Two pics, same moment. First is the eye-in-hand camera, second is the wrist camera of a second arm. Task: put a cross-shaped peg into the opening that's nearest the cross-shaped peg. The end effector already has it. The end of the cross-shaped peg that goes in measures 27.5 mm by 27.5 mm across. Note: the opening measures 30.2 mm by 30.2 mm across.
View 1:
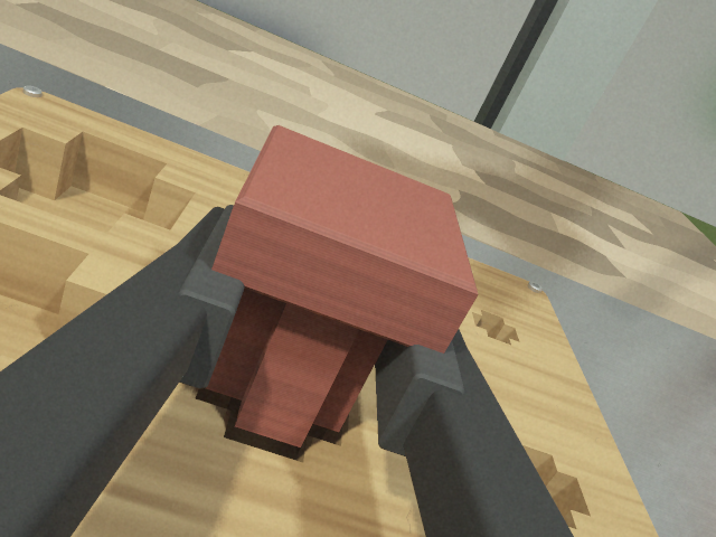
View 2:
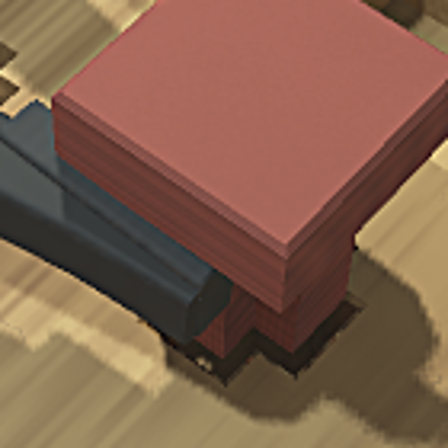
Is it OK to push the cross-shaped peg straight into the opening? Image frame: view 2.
Yes. It's lined up and straight, so slide it straight in.
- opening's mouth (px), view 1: [276, 394]
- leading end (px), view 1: [277, 389]
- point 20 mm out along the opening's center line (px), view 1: [310, 318]
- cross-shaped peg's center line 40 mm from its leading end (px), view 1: [351, 224]
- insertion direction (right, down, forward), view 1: [-0.38, 0.81, 0.45]
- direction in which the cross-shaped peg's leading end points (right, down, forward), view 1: [-0.38, 0.81, 0.45]
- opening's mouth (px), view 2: [248, 284]
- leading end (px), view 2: [247, 275]
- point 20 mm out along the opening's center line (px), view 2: [254, 207]
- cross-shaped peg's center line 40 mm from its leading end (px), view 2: [259, 107]
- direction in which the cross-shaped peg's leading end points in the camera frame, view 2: [0.00, 0.48, 0.88]
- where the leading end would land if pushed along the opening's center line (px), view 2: [246, 281]
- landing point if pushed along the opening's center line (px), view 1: [275, 395]
